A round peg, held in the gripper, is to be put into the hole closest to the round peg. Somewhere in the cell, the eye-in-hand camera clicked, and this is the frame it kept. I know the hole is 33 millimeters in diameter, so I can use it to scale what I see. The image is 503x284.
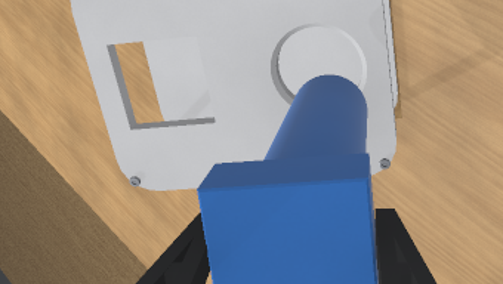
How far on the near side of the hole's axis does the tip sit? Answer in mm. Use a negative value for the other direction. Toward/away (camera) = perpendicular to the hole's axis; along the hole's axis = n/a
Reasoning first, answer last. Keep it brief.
Tip at (330, 111), hole at (318, 70)
Gap along the axis ≈ 11.6 mm
Pushed straight in, it lands at (333, 99)
Its miss has a component of 22.9 px to the far side
Scale that way ≈ 2.44 px/mm
Offset = 22.9 / 2.44 = 9.4 mm
Answer: -9.4
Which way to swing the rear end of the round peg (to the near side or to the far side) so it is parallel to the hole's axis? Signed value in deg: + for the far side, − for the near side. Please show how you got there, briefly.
If it were straight, the round peg would be seen about 24° from end-on
It's seen about 16° from end-on
Its rear end leans 24 - 16 = 8° to the near side, so its tip points to the far side
Answer: 8
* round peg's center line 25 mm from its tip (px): (324, 131)
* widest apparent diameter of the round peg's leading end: 75 px
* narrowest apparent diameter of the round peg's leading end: 72 px
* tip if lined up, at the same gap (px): (314, 81)
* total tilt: 8 deg
